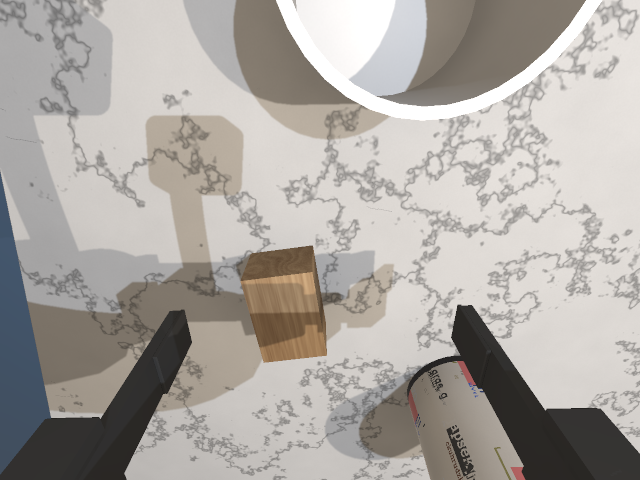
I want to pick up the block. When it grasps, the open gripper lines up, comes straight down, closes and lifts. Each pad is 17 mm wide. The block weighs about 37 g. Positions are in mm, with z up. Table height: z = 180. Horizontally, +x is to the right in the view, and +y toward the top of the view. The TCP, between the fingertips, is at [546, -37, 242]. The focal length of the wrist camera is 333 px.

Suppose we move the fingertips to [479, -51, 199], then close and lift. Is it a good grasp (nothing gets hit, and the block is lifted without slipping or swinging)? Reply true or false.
false
